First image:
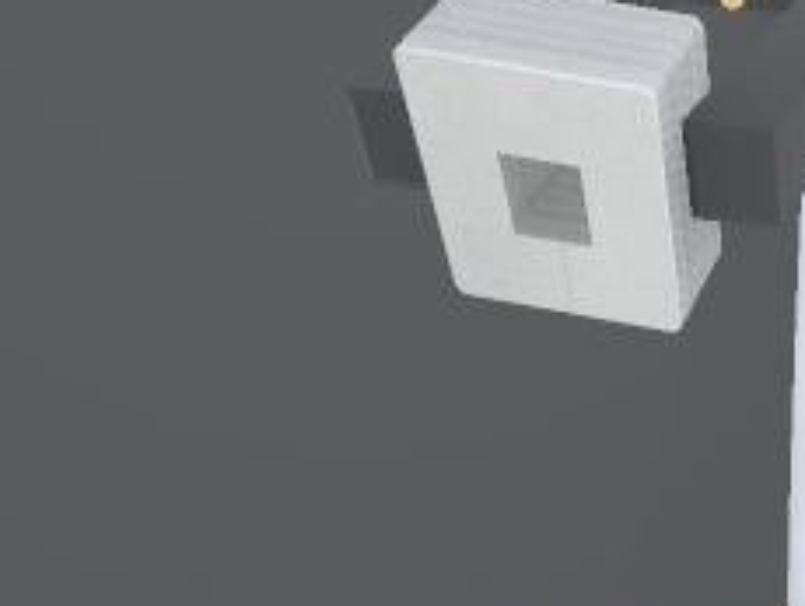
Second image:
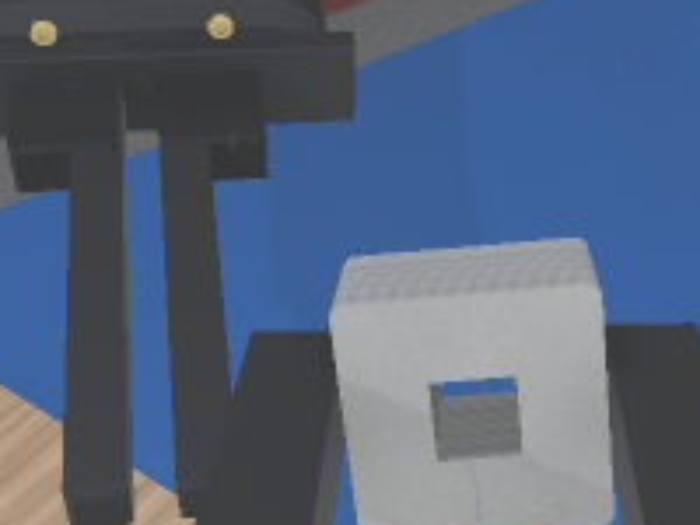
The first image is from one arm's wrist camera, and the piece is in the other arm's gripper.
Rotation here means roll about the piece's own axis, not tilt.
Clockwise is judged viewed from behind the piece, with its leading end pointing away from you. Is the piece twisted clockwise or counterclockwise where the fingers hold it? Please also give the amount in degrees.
4° counterclockwise
